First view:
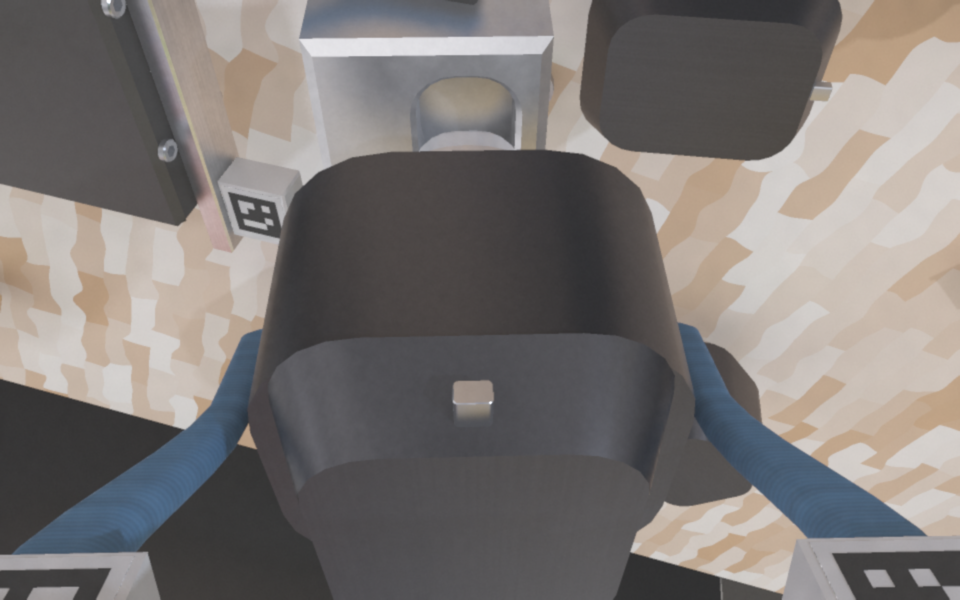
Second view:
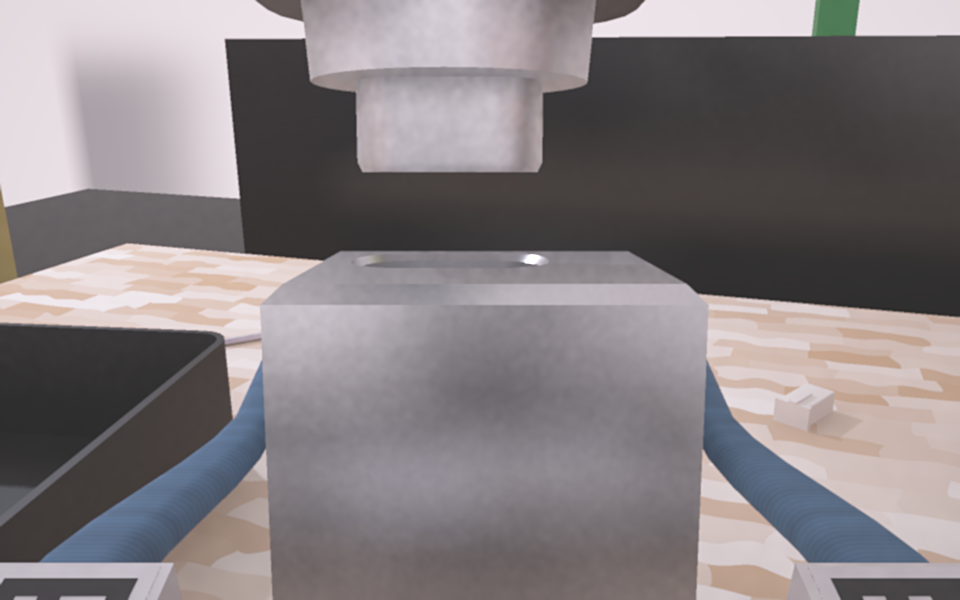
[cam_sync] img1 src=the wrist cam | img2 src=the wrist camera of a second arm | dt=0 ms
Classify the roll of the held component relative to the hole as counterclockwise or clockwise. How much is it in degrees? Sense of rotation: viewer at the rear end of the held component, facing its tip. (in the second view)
0 degrees
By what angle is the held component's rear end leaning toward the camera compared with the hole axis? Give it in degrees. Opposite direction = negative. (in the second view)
0
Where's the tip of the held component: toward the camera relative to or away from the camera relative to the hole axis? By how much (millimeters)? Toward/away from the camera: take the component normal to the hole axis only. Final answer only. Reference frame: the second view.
0.0 mm
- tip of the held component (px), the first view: (467, 187)
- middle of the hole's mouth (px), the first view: (466, 141)
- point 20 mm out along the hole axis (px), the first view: (467, 220)
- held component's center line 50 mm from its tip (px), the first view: (473, 452)
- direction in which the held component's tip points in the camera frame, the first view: [-0.03, -0.76, 0.65]
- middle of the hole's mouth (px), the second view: (450, 260)
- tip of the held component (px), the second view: (450, 171)
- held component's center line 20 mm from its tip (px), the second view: (449, 18)
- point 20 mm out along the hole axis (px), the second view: (449, 112)
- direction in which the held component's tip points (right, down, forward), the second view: [0.00, 0.99, 0.15]
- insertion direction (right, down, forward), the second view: [0.00, 0.99, 0.15]
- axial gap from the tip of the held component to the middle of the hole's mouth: 12.1 mm
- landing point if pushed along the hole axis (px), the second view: (451, 260)
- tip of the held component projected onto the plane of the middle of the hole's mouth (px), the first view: (466, 141)
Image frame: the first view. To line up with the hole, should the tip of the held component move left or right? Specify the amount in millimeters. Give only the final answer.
0.0 mm
